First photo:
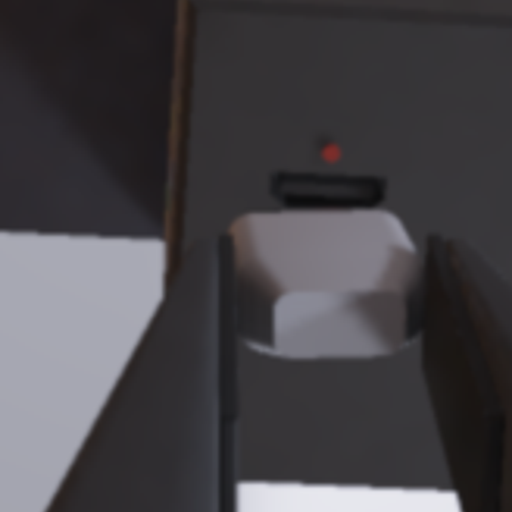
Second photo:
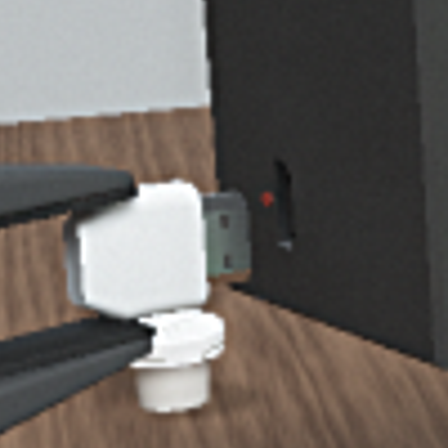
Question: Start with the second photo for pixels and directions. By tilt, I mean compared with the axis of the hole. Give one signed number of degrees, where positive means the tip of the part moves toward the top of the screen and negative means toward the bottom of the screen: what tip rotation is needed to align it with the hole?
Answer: 3

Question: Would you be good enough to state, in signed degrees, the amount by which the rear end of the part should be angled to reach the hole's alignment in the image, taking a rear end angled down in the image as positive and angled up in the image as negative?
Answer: +3°

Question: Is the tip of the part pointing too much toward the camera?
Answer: Yes

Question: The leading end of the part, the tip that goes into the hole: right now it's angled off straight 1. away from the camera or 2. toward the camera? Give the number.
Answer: 2

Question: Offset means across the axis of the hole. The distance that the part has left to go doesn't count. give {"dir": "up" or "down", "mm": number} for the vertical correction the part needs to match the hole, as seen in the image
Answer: {"dir": "up", "mm": 4}

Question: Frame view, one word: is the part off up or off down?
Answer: down

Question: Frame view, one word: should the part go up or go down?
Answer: up

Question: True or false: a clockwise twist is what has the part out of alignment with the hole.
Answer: False

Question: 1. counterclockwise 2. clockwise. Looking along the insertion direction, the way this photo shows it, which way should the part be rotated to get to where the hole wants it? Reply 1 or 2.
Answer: 2

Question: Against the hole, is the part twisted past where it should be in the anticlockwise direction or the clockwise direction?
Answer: anticlockwise
